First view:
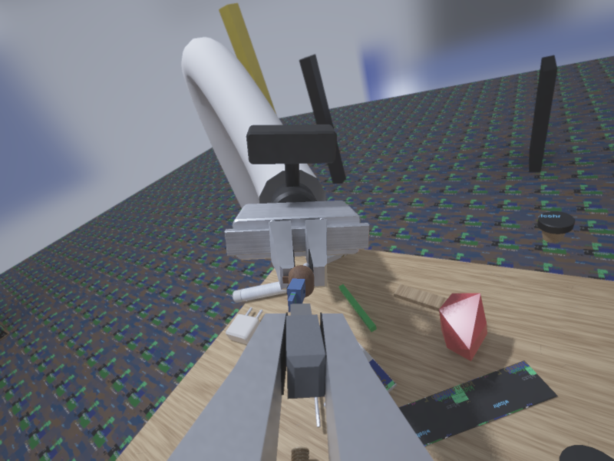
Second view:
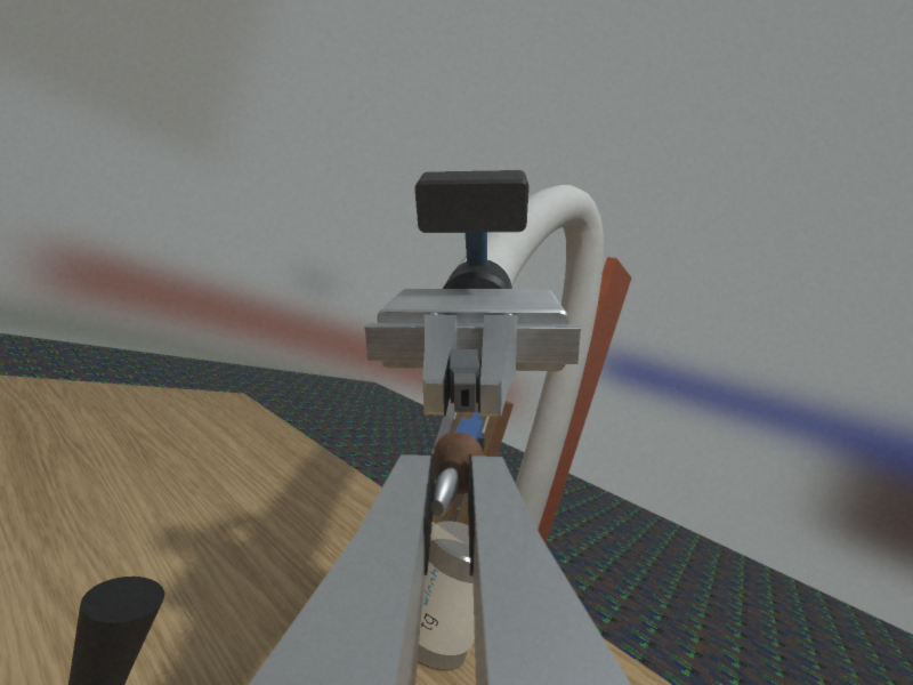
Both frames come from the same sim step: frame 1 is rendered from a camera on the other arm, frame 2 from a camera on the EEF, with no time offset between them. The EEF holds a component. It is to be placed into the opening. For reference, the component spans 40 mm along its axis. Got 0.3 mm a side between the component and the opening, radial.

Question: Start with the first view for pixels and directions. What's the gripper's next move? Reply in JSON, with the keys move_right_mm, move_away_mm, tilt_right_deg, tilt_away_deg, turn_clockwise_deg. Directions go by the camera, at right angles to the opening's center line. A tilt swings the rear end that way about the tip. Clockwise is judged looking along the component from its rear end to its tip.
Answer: {"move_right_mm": 3.5, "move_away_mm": -2.1, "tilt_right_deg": -14, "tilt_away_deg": 0, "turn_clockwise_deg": -2}
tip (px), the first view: x=290, y=306
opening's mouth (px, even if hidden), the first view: x=300, y=316
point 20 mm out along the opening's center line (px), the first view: x=297, y=290
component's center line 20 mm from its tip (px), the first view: x=300, y=284
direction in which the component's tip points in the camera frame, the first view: [-0.17, 0.27, -0.95]
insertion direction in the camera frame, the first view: [0.07, 0.26, -0.96]
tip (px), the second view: x=477, y=420
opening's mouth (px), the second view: x=465, y=398
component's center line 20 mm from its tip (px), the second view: x=460, y=456
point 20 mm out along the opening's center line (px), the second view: x=466, y=429
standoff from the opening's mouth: 10.5 mm
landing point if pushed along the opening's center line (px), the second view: x=476, y=404
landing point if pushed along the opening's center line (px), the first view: x=290, y=322

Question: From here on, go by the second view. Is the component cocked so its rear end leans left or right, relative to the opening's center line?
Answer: left
